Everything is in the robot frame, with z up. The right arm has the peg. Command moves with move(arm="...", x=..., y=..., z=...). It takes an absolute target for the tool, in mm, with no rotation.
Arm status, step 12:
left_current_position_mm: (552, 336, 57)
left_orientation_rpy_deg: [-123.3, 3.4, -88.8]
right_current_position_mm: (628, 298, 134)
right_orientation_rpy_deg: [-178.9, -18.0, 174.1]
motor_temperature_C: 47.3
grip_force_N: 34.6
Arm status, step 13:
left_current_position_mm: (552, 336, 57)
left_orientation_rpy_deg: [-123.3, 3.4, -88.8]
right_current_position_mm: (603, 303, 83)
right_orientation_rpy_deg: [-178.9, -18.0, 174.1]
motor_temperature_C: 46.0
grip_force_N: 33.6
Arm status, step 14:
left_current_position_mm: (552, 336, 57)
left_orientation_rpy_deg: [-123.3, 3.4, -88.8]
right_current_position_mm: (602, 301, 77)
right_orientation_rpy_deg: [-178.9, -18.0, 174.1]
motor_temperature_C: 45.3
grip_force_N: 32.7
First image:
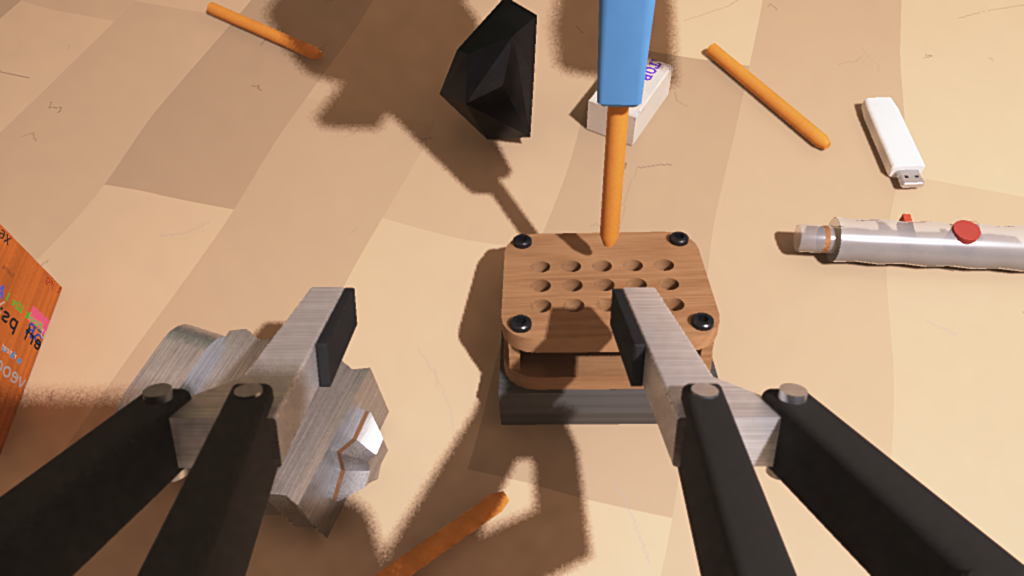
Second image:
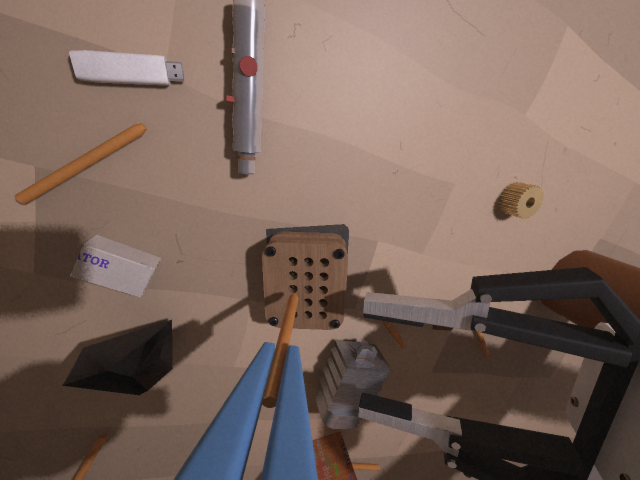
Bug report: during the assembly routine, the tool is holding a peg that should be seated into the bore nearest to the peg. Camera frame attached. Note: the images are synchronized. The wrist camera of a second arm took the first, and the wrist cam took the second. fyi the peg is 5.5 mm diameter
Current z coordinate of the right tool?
77 mm

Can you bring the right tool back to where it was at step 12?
move(arm="right", x=628, y=298, z=134)

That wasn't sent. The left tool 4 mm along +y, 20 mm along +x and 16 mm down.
move(arm="left", x=572, y=340, z=41)
